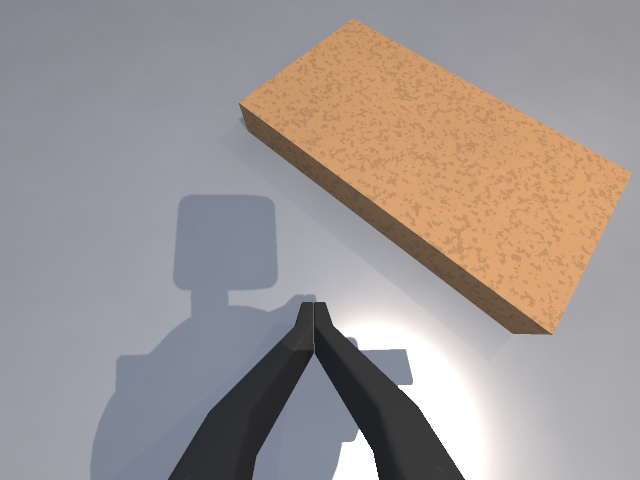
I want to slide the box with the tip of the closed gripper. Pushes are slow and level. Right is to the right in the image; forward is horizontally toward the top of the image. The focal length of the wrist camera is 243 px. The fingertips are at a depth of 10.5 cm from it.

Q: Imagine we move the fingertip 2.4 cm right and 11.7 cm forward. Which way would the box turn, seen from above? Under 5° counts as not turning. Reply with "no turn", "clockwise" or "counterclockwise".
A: clockwise

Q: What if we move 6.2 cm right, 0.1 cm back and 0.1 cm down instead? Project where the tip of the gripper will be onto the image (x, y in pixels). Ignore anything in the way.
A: [455, 318]

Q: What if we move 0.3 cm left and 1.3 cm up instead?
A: [306, 314]

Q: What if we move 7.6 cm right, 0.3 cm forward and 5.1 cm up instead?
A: [619, 294]
